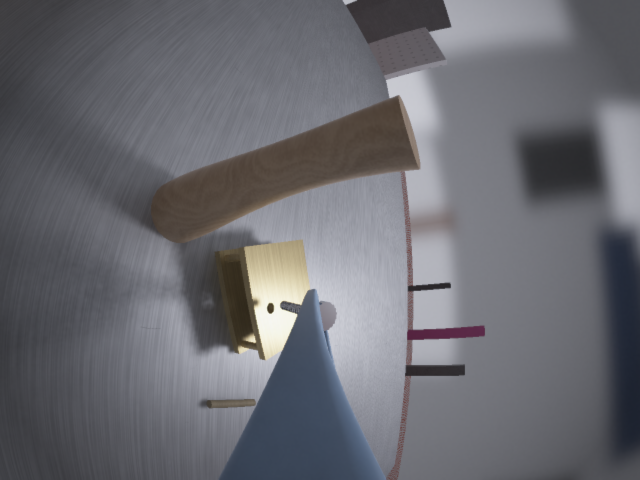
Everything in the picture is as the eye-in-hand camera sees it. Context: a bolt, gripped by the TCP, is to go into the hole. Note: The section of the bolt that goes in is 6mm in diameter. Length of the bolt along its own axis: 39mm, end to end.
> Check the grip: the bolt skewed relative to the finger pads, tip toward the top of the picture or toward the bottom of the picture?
down
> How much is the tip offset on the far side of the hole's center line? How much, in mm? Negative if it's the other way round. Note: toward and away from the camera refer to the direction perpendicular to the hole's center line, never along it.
0.1
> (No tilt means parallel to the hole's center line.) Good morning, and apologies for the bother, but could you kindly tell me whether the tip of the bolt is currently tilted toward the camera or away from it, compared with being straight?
Away
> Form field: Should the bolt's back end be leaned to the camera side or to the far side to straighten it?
The back end should be leaned 19° to the far side.
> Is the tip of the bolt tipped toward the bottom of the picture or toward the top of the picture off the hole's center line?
up
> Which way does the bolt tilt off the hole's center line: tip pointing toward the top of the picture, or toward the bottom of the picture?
up
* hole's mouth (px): [270, 308]
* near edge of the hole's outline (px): [266, 308]
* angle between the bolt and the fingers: 39 degrees
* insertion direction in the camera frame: [-0.86, 0.12, 0.50]
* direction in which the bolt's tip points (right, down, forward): [-0.63, 0.06, 0.77]
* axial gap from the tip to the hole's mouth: 10.2 mm
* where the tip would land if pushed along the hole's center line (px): [270, 304]
